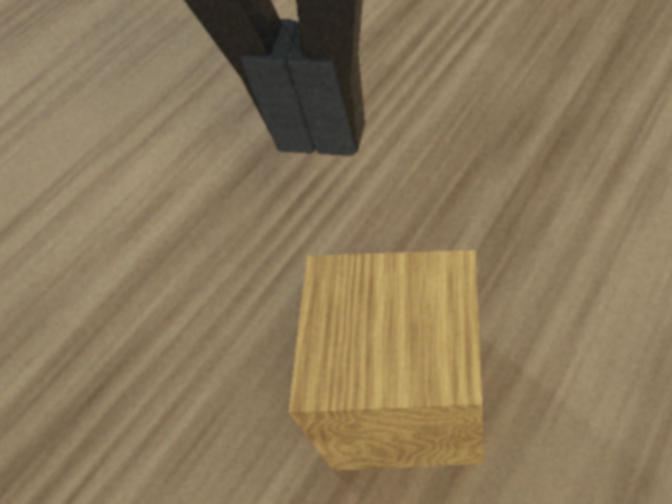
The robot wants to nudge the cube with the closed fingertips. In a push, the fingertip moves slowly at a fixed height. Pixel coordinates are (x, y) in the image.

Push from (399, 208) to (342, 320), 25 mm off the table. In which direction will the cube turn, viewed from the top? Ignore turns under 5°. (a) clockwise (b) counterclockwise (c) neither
b
